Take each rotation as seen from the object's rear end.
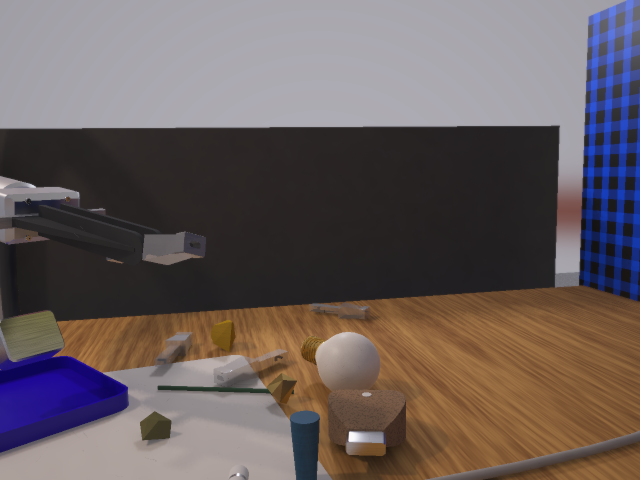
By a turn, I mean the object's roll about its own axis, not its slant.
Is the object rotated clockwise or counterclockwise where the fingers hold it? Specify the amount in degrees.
17.9° counterclockwise
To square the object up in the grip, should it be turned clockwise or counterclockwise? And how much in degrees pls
17.9° clockwise
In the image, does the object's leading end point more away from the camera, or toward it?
toward
